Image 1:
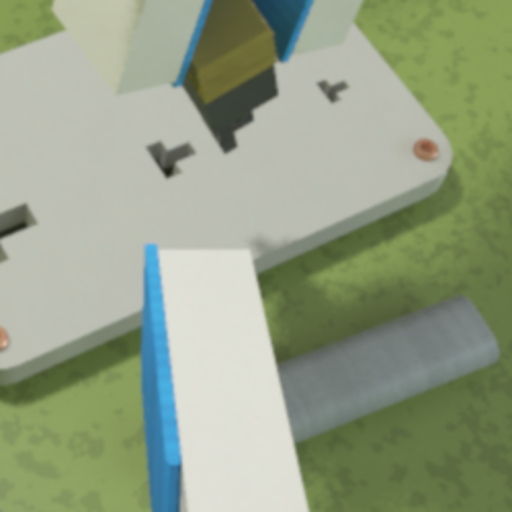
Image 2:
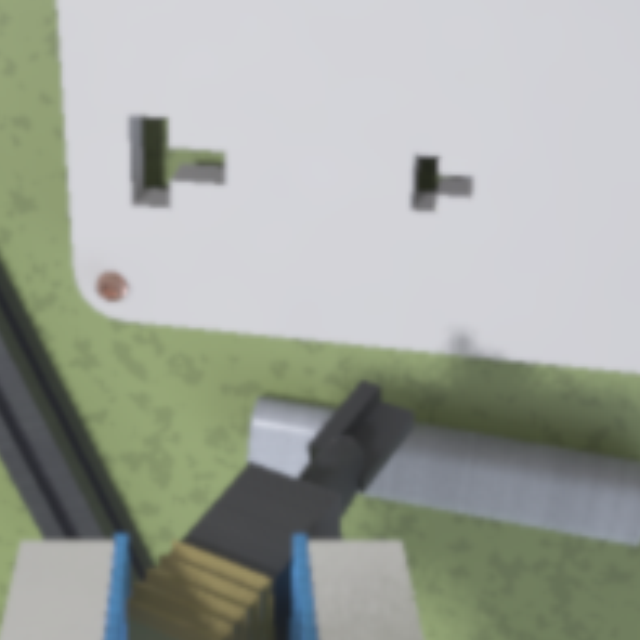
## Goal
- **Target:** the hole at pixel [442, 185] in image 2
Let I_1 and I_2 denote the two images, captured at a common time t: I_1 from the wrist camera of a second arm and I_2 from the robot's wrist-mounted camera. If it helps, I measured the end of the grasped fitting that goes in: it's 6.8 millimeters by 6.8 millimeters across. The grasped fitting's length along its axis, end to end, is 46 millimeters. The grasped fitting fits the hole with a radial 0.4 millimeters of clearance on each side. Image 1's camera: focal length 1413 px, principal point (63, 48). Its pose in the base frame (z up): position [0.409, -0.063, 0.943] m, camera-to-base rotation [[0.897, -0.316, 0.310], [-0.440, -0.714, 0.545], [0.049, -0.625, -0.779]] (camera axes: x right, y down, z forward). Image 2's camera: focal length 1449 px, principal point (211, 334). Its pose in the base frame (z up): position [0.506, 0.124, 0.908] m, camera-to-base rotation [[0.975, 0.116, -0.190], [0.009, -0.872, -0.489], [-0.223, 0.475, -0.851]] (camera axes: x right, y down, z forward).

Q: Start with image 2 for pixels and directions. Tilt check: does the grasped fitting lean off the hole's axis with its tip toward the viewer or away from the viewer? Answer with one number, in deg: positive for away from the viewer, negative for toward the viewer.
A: -11

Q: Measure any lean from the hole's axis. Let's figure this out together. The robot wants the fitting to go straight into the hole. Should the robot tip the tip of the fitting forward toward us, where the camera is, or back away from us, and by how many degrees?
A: Back away from us, 11 degrees.

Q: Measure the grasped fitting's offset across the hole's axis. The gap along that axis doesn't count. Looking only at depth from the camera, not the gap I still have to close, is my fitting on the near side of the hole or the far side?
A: It's on the far side.

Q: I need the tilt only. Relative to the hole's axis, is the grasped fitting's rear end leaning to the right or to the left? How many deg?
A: Left, 18°

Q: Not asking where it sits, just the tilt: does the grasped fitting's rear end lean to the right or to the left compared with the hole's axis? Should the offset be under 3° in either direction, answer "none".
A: Left

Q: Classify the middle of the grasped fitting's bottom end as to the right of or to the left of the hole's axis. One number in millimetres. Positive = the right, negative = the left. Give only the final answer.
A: -0.2
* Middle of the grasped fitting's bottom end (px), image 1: (232, 126)
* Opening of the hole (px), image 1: (174, 154)
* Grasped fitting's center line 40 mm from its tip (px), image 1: (207, 24)
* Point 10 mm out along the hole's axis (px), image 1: (180, 121)
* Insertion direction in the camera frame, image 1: [-0.05, 0.62, 0.78]
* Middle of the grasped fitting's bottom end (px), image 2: (389, 410)
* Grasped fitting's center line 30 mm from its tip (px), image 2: (255, 577)
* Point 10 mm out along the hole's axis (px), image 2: (434, 217)
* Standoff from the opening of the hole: 29.7 mm
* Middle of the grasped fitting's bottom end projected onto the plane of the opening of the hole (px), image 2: (415, 293)
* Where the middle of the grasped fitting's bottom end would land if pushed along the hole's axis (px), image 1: (207, 228)
